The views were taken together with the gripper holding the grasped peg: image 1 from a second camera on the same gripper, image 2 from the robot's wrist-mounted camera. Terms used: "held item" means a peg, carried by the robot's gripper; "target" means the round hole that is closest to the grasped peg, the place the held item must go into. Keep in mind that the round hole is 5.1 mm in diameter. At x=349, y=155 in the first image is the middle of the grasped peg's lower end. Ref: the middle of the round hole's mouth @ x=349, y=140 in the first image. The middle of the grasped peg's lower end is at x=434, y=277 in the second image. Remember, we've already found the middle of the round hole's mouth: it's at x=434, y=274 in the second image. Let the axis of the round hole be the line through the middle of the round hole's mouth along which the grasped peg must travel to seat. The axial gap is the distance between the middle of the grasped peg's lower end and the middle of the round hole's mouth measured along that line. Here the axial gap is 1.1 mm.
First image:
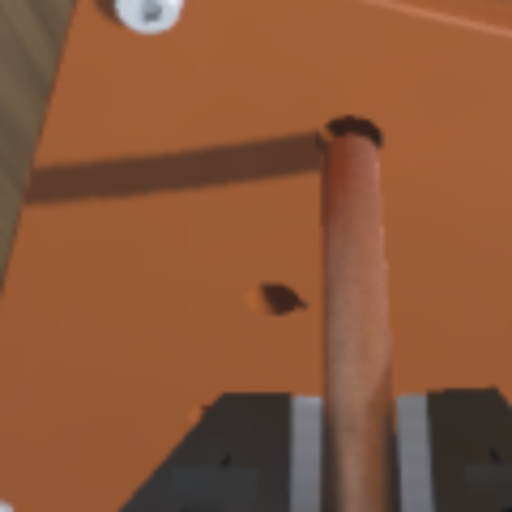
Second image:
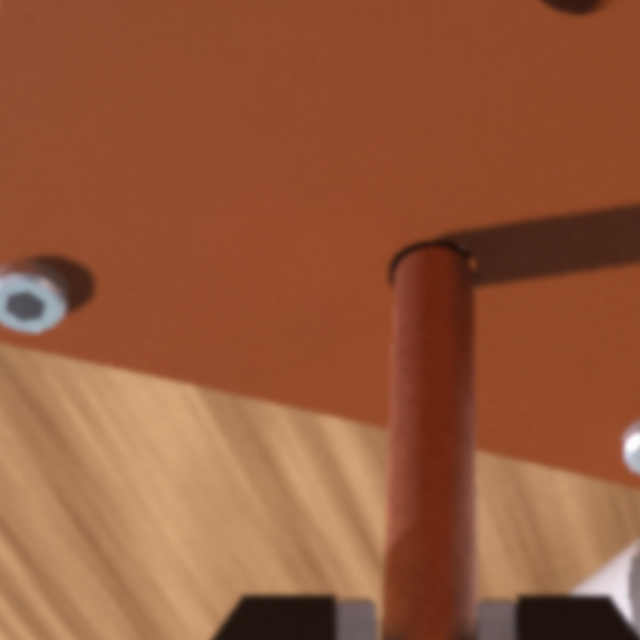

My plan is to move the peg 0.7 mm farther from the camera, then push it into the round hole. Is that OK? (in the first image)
No. That move goes the wrong way. Move the peg 0.7 mm closer to the camera. Then push it straight in.
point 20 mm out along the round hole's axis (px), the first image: x=351, y=327
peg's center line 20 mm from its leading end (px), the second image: x=430, y=544
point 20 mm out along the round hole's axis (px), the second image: x=435, y=538
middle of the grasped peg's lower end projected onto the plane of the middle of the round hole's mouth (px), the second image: x=434, y=264
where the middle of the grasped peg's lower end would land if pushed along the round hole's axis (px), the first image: x=349, y=146
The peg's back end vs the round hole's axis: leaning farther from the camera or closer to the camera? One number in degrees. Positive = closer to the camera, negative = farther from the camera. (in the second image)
0
